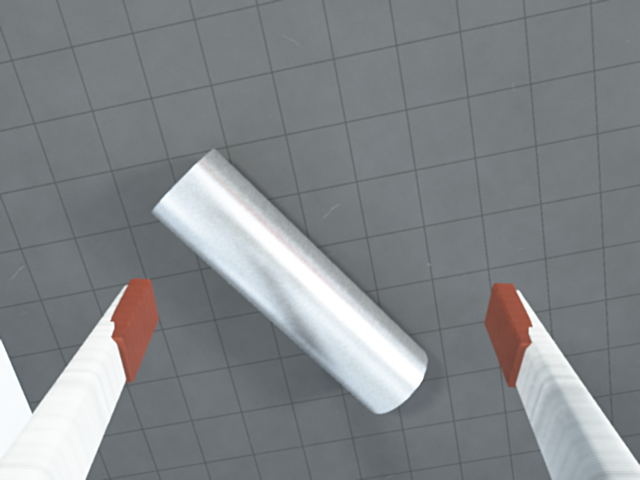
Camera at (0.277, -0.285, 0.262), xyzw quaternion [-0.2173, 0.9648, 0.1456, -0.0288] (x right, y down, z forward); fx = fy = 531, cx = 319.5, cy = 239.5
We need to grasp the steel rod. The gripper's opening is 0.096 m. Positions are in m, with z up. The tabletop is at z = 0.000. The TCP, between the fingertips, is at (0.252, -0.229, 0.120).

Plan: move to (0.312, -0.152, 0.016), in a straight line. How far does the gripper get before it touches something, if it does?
About 0.106 m
